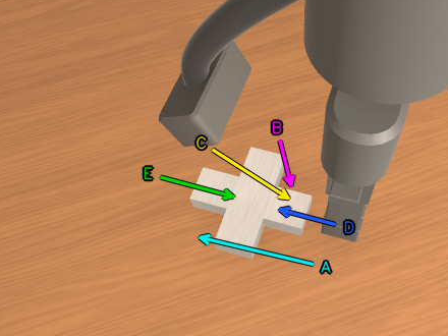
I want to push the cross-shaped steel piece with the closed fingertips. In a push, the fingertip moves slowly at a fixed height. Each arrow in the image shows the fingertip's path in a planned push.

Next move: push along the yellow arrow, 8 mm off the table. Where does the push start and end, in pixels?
From (213, 150) to (288, 198)

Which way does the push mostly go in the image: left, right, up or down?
right

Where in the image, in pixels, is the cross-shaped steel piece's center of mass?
(251, 201)

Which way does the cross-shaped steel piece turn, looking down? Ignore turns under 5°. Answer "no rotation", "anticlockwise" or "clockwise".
clockwise
